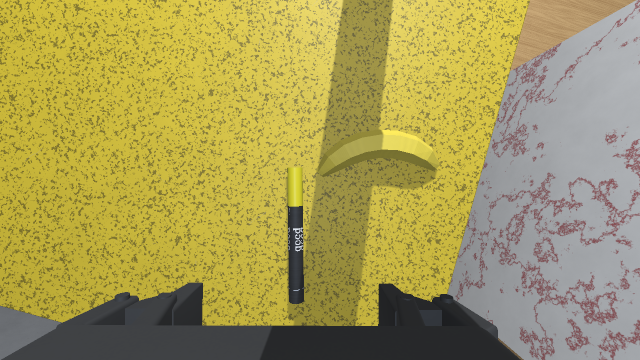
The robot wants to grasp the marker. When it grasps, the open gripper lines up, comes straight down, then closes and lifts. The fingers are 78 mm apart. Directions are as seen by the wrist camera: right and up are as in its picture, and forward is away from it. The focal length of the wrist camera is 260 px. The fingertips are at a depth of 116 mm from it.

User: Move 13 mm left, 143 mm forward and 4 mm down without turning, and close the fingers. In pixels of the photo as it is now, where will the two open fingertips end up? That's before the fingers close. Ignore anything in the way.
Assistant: [254, 239] and [333, 240]

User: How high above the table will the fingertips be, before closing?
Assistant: 23 mm

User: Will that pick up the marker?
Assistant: No.
